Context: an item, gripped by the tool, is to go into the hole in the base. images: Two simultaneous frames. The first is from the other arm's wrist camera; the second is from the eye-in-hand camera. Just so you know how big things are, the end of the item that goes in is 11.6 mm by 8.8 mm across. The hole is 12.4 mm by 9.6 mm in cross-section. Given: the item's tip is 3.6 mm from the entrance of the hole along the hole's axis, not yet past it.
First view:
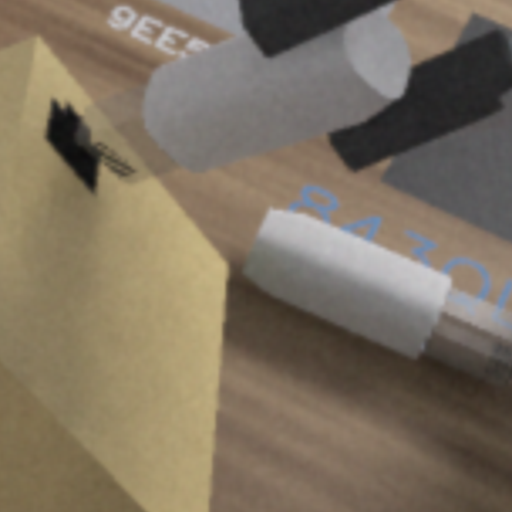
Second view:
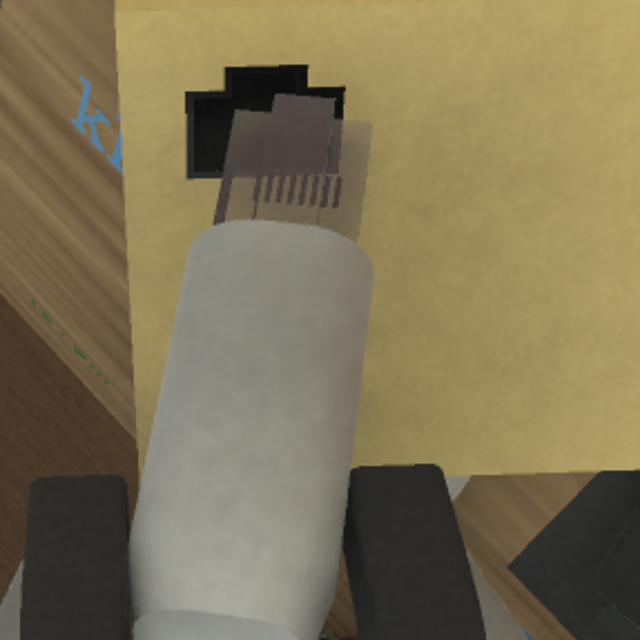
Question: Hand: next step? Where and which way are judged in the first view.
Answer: Swing the item's tail end 16.5° further from the camera, pivoting on its leading end. Shift the item 0.15 cm toward the top of the picture and 0.29 cm nearer to the camera. Then slide it straight in.
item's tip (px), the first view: (106,146)
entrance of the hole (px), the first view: (73,146)
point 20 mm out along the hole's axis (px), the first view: (193,105)
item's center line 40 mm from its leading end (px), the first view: (321,69)
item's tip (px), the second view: (302,142)
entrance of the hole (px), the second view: (263,133)
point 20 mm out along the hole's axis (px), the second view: (281,274)
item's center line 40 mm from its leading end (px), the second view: (236,542)
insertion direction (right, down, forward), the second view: [-0.03, -0.75, 0.66]
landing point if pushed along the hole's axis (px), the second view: (298,119)
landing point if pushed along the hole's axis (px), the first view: (85,152)

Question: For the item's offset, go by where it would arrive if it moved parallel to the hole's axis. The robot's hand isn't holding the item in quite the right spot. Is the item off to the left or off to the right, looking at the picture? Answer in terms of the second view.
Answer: It's off to the right.
